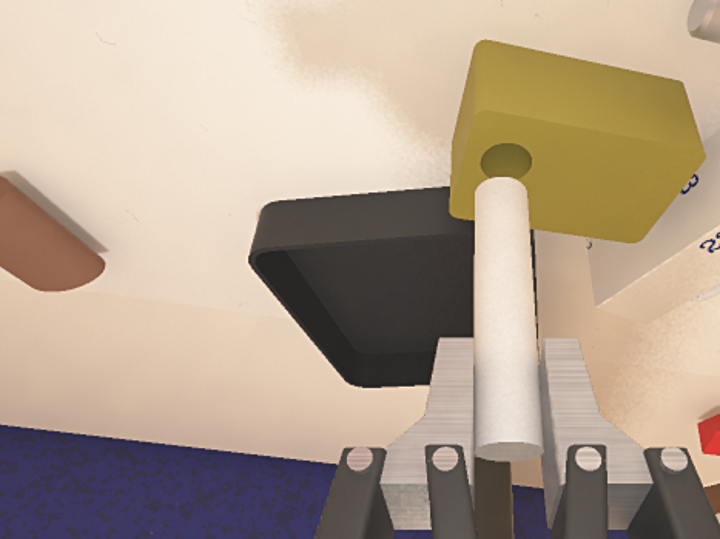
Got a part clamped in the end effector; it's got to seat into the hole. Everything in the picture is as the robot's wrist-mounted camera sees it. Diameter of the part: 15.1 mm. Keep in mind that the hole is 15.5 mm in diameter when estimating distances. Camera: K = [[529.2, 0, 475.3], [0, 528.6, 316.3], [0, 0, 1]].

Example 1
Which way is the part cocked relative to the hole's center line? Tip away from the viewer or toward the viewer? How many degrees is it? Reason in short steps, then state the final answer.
Tip at (500, 196)
50 mm back along its center line: (505, 352)
If it were straight, that would be at (505, 352)
The difference has a component of 0.0 px away from the viewer
At about 1.86 px/mm, that's 0.0 / 1.86 = 0.0 mm
Its rear end leans asin(0.0 / 50) = 0° that way
=> 0°
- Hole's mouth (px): (506, 163)
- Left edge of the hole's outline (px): (480, 164)
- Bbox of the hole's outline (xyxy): [480, 143, 531, 181]
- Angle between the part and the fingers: 11°
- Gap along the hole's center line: 13.2 mm
